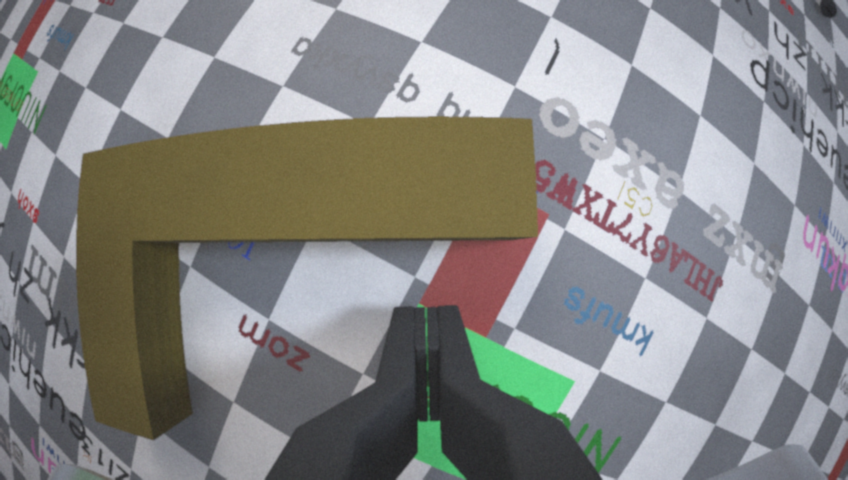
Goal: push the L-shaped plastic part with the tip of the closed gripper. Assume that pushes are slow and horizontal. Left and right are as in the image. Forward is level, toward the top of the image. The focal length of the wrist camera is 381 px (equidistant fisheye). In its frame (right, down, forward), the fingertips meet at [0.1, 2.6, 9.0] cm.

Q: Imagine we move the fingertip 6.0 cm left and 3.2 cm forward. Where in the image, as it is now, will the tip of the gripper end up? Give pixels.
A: [205, 215]

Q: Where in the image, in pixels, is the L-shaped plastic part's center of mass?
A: [217, 239]

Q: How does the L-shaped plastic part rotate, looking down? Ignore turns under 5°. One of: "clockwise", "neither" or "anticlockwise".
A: anticlockwise

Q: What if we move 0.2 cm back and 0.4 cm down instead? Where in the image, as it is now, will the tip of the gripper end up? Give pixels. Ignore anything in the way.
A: [428, 347]
